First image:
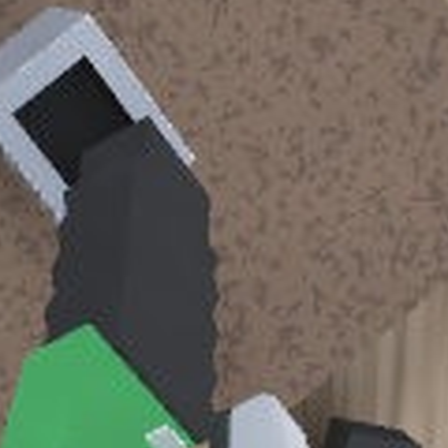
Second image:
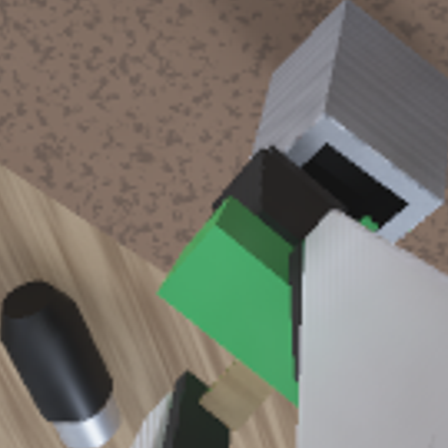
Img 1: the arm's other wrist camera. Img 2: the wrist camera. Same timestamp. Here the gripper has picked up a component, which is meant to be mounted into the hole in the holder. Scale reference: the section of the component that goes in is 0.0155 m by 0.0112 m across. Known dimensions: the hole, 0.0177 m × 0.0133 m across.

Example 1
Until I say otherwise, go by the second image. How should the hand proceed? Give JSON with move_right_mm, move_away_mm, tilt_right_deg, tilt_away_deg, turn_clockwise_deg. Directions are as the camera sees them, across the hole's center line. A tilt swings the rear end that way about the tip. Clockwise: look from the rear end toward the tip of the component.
{"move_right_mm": 8.8, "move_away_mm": 1.5, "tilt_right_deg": -4, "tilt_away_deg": 28, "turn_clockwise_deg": -1}
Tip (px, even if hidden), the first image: (147, 172)
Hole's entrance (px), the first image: (86, 134)
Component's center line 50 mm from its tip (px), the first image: (128, 397)
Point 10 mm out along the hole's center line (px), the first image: (99, 142)
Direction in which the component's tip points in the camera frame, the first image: [-0.01, -0.68, 0.73]
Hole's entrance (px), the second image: (342, 197)
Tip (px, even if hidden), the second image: (286, 200)
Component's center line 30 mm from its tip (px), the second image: (288, 245)
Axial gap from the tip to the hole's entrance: 5.5 mm
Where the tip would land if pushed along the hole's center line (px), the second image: (290, 179)
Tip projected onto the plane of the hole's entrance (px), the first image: (139, 167)
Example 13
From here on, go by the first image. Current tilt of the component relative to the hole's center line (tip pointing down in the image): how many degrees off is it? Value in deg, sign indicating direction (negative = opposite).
-24
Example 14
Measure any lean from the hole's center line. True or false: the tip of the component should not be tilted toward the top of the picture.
True
